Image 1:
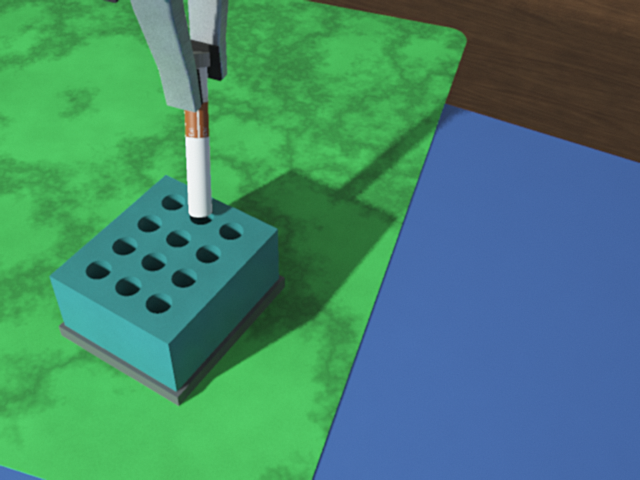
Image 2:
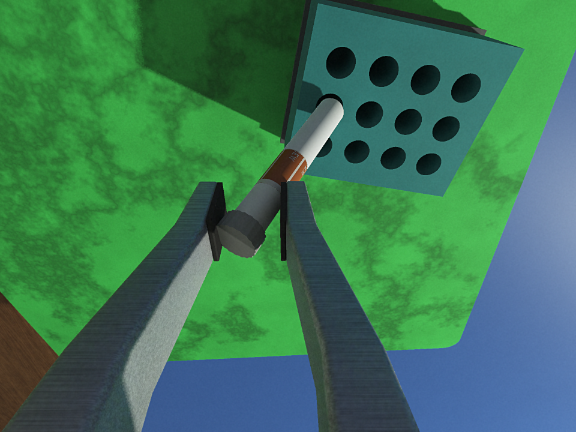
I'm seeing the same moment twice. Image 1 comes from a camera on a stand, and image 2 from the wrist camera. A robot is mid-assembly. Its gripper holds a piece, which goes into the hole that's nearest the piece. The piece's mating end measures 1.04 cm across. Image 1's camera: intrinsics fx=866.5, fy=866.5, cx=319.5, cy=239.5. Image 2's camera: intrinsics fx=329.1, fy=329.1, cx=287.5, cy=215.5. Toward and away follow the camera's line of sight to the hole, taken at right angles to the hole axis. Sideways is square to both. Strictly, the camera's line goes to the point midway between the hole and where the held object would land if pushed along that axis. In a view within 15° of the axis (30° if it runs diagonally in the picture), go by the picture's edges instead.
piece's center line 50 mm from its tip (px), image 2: (273, 189)
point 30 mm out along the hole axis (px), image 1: (196, 167)
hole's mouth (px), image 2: (329, 107)
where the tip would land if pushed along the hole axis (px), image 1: (201, 217)
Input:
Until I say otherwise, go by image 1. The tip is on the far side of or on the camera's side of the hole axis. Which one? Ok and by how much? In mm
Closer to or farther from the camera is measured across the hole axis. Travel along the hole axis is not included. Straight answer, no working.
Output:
camera's side, 0.7 mm
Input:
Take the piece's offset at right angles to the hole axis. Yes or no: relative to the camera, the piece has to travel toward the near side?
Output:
No
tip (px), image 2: (332, 109)
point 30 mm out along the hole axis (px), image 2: (338, 137)
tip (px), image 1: (200, 214)
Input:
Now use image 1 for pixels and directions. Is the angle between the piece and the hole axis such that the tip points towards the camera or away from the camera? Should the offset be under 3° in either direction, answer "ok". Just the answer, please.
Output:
towards
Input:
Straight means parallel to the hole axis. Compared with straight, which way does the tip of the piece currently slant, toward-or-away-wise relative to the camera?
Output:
Toward the camera
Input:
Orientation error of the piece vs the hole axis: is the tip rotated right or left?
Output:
left
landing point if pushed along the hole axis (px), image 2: (331, 107)
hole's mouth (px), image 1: (201, 216)
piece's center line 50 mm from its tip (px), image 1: (196, 104)
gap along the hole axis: 2.4 mm
